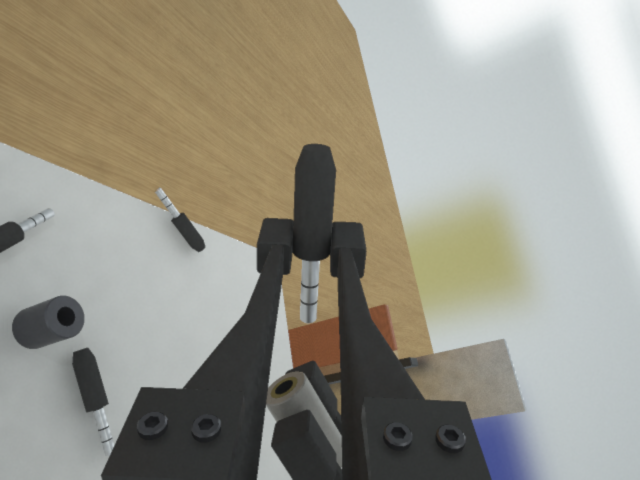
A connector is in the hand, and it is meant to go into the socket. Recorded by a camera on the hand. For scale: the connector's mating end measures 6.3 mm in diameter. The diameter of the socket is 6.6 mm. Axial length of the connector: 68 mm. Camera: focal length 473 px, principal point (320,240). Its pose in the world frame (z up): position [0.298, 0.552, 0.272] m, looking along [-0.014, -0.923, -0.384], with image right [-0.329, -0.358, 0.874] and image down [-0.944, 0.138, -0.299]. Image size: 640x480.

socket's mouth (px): (284,387)
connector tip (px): (308,319)
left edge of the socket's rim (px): (275,392)
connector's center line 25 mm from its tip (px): (310,263)
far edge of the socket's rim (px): (282,382)
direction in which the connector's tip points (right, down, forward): [-0.05, 0.88, 0.47]
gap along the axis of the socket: 3.0 mm
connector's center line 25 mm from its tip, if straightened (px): (276,264)
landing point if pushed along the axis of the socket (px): (311,326)
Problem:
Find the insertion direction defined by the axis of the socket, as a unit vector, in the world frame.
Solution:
[-0.96, -0.29, 0.04]
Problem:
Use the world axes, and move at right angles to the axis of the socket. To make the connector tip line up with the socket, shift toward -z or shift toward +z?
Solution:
+z
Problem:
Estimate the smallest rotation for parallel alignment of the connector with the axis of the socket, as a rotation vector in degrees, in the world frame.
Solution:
[-9, 30, -3]
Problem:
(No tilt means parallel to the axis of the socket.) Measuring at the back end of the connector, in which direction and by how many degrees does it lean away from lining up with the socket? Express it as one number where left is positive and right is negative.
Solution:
-24°
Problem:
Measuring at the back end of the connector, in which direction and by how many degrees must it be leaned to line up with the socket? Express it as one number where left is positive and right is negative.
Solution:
+24°
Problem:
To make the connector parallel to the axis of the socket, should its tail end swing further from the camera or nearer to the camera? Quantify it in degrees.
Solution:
21° further
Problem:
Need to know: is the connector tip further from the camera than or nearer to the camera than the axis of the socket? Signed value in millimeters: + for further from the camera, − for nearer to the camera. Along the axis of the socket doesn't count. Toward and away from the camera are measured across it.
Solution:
+29.5
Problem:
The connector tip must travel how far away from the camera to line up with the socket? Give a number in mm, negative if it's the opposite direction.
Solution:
-29.5
